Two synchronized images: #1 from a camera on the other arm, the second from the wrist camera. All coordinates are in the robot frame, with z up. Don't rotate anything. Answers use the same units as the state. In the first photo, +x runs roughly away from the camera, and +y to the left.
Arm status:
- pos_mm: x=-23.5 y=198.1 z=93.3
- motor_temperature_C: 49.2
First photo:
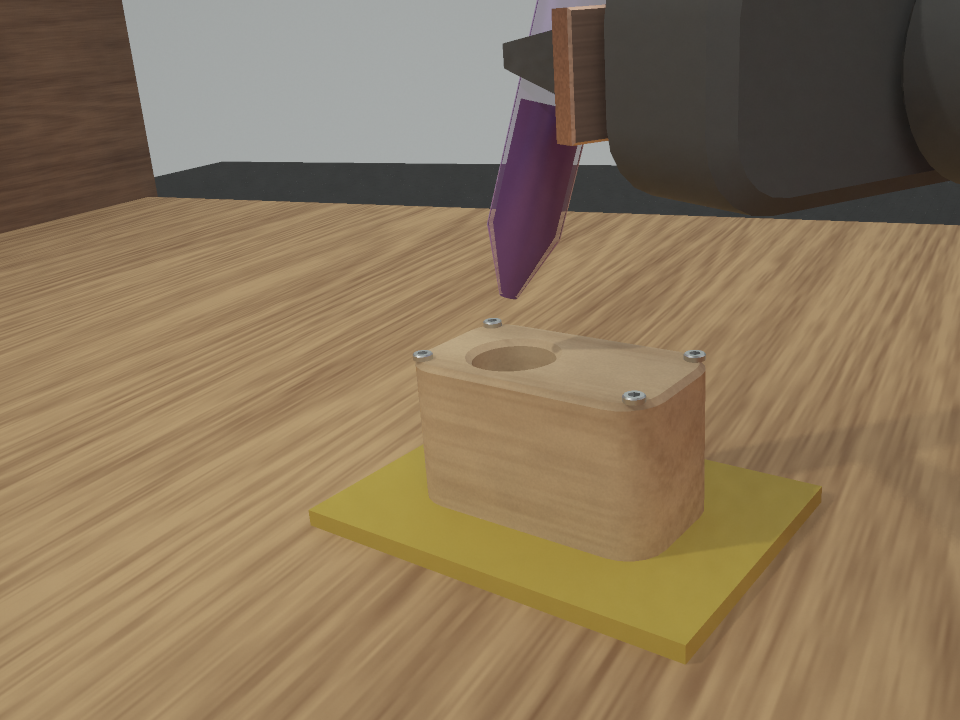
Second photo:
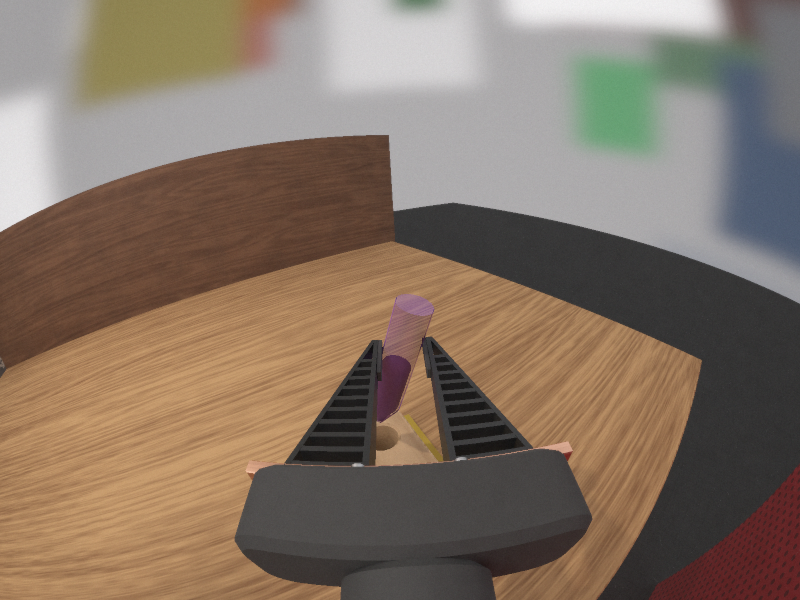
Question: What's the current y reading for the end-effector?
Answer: 198.1 mm

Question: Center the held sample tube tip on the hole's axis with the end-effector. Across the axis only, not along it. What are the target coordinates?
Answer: x=-24.4 y=197.6 z=93.3

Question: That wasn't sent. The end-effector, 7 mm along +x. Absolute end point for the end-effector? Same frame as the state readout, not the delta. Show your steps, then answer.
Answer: Now at x=-23.5 y=198.1 z=93.3
Move by x=7.0 y=0.0 z=0.0
x: -23.5 + 7.0 = -16.5
y: 198.1 + 0.0 = 198.1
z: 93.3 + 0.0 = 93.3
Final answer: x=-16.5 y=198.1 z=93.3

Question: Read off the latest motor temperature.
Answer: 49.2 C
